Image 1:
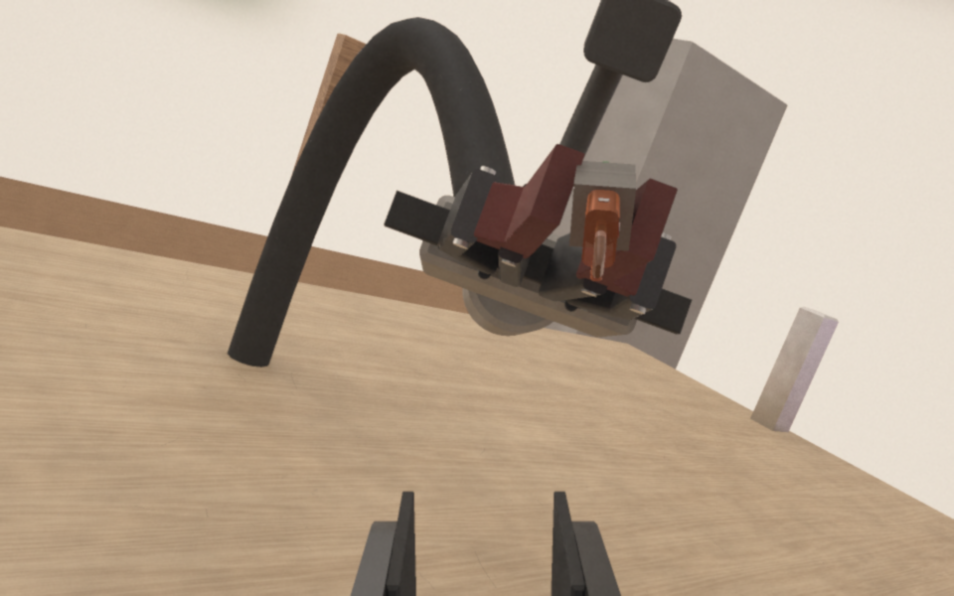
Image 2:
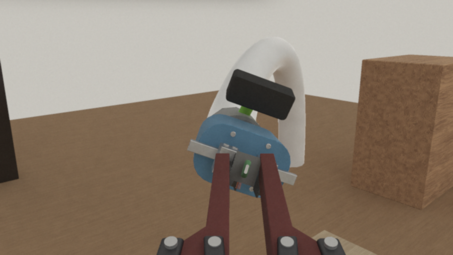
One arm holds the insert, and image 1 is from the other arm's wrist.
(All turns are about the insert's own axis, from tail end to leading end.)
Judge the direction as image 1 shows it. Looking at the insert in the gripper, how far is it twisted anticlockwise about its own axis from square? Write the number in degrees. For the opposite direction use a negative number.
+17.2

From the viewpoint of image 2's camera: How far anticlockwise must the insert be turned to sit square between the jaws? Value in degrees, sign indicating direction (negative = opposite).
+17.2

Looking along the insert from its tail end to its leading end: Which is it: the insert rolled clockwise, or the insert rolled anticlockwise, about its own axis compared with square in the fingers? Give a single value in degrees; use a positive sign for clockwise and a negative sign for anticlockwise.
+17.2
